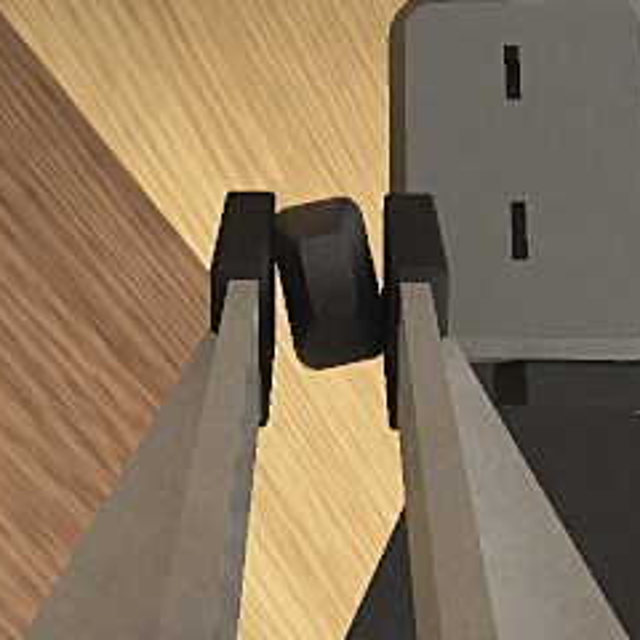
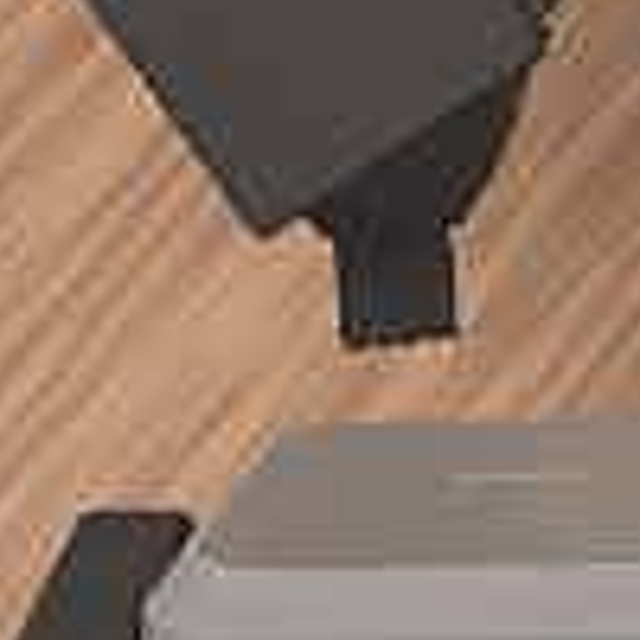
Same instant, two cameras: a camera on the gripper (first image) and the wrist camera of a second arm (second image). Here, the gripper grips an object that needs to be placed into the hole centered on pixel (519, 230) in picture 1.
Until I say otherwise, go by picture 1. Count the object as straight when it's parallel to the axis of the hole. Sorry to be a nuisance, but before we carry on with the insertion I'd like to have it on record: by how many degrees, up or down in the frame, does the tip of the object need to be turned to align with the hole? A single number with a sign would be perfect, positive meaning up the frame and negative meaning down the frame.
-3°

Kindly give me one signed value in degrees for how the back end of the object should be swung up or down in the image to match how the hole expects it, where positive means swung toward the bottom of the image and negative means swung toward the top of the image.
-3°

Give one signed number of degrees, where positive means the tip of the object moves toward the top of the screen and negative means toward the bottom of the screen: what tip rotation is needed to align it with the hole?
-3

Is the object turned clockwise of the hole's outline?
No.

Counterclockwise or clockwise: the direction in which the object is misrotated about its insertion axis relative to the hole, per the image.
counterclockwise

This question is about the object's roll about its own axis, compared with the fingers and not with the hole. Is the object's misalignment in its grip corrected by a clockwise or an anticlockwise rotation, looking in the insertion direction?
Clockwise

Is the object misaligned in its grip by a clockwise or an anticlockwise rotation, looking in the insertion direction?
Anticlockwise

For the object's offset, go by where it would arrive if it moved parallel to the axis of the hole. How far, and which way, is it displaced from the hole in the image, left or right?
22.9 mm left

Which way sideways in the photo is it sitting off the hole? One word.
left

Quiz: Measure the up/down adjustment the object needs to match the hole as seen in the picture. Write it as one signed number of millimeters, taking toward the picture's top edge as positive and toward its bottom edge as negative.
+7.0 mm

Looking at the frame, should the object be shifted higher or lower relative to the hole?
Higher

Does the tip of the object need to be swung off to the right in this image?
Yes.

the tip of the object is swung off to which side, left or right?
left

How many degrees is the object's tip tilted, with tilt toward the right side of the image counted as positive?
-5°
